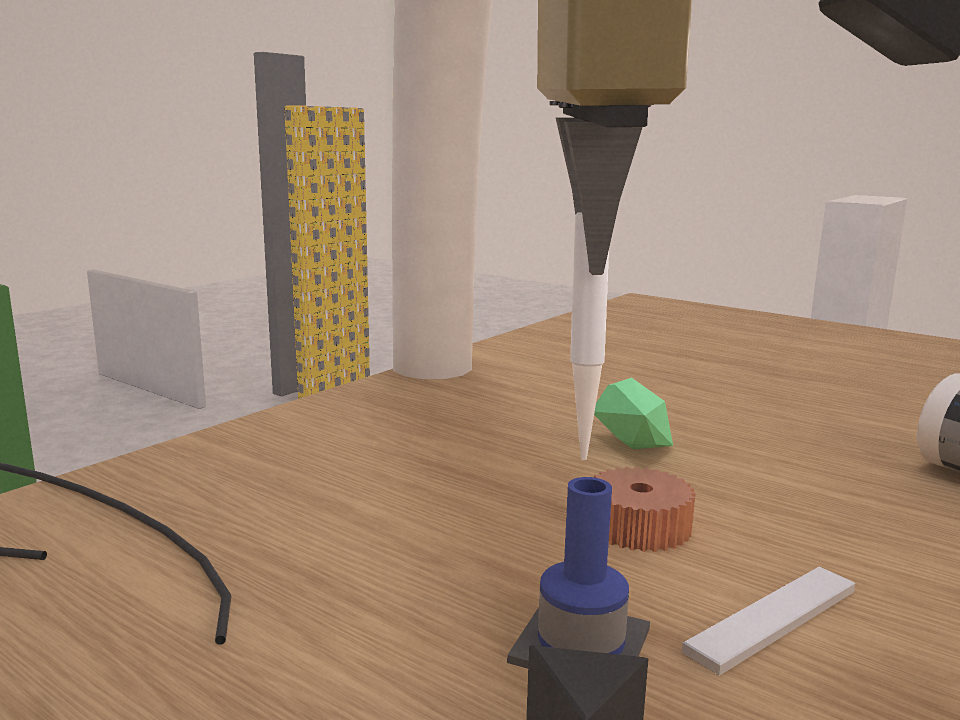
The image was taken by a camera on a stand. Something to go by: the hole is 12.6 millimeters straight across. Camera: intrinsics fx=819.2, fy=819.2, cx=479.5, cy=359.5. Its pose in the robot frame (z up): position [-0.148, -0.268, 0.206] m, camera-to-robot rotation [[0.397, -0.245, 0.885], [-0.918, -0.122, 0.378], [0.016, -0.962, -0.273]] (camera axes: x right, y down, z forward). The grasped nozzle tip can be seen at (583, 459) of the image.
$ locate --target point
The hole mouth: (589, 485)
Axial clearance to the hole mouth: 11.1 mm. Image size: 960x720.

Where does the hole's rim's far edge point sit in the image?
(590, 479)

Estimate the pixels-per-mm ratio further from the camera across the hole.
1.1

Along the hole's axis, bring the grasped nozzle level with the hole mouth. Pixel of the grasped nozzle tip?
(582, 485)

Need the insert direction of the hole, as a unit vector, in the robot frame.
[0.00, 0.00, -1.00]

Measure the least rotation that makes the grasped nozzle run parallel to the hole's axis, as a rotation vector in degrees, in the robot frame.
[2, -6, 0]

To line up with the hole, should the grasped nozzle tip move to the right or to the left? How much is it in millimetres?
right, 3 mm

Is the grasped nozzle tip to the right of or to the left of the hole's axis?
left

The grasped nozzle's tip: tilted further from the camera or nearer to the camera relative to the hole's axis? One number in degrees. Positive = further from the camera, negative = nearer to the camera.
-6

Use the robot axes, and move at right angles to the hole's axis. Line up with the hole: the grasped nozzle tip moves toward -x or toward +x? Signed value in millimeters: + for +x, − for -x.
+1

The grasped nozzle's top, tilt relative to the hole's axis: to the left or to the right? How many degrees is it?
left, 1°
